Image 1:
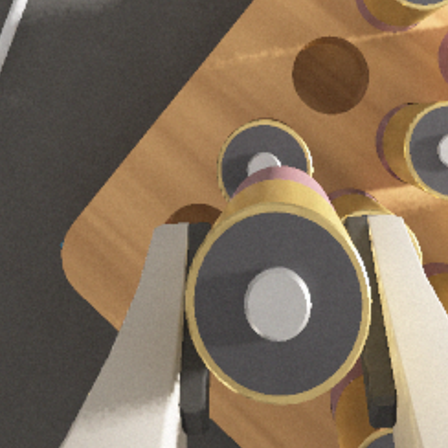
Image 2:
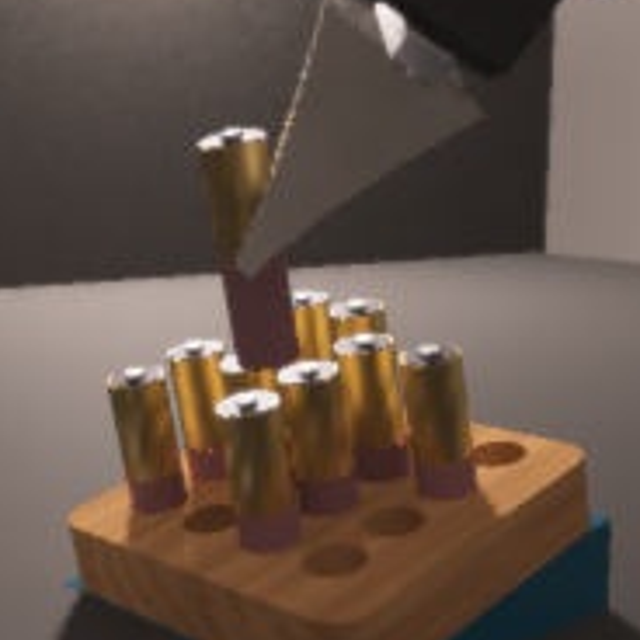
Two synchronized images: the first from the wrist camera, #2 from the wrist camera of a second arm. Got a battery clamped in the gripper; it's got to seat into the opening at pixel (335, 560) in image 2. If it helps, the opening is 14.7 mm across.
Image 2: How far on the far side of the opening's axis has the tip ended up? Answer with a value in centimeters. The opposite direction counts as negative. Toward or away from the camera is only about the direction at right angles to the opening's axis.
1.58
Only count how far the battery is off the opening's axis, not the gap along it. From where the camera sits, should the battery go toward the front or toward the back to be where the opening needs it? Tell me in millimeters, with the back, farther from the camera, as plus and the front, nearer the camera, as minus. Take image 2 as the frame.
-15.8 mm
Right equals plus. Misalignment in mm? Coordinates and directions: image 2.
-7.1 mm
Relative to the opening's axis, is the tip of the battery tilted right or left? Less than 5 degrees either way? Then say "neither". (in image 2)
neither
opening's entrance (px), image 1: (198, 246)
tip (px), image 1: (280, 220)
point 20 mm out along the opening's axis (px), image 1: (187, 265)
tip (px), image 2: (269, 359)
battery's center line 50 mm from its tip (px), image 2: (231, 138)
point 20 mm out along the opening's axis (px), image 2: (321, 476)
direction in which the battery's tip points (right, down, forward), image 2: [0.17, 0.94, 0.28]
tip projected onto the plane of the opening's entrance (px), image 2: (297, 531)
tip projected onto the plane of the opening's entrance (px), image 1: (277, 192)
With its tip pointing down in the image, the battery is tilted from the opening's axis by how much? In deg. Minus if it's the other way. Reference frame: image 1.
0.0
